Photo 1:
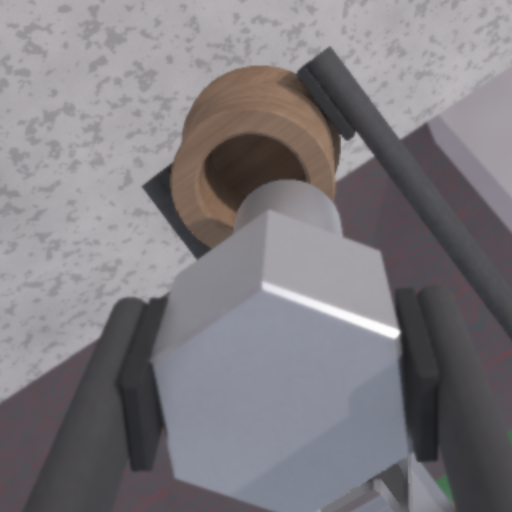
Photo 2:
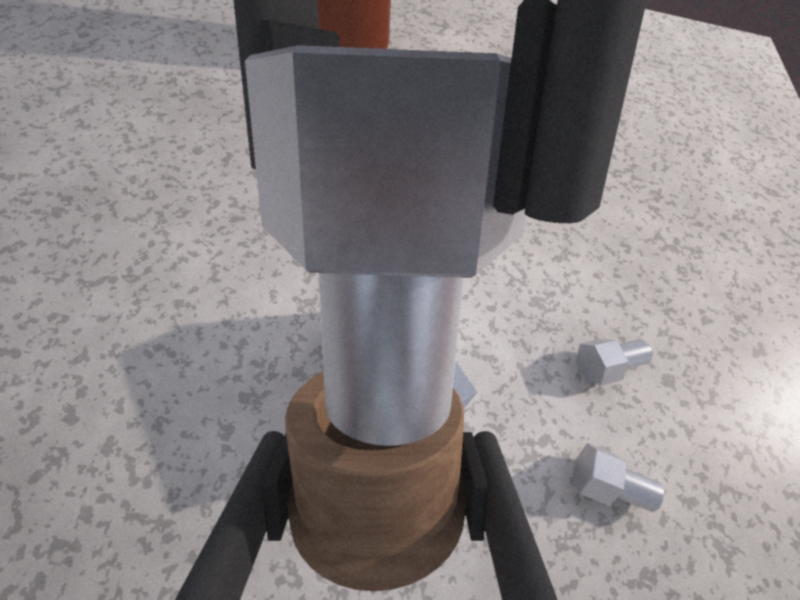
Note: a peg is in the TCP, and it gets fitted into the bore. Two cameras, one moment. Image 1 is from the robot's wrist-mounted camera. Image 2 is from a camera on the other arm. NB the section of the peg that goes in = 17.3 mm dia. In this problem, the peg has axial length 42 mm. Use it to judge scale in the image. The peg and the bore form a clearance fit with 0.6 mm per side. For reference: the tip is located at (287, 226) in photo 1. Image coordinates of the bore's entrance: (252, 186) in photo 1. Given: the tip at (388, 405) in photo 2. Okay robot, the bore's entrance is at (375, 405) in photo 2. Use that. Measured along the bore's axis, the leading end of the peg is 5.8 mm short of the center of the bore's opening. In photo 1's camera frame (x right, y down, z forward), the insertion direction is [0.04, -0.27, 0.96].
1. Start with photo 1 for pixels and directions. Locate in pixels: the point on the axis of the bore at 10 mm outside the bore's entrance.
(246, 213)

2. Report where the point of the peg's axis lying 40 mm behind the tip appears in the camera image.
(283, 394)

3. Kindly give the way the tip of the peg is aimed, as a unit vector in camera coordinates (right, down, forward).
[0.01, -0.26, 0.97]

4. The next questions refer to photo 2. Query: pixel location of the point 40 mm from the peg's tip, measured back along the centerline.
(397, 88)

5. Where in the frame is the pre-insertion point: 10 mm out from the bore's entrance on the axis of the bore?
(373, 351)

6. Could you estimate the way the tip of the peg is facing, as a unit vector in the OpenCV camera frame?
[-0.03, 0.91, 0.42]

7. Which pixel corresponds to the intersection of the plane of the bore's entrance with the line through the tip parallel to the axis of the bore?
(388, 437)

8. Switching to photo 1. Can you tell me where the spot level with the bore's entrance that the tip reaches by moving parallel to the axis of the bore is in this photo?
(289, 210)

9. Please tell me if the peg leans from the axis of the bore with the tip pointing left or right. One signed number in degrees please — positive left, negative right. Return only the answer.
2

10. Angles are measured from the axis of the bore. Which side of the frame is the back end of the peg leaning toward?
Right

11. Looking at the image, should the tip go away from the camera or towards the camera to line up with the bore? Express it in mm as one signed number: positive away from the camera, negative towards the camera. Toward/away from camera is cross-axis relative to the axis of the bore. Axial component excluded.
-3.4

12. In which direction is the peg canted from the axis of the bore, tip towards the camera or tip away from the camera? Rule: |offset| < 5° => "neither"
neither

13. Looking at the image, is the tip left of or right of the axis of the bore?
Right

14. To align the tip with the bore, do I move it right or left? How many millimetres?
Left, 6.8 mm
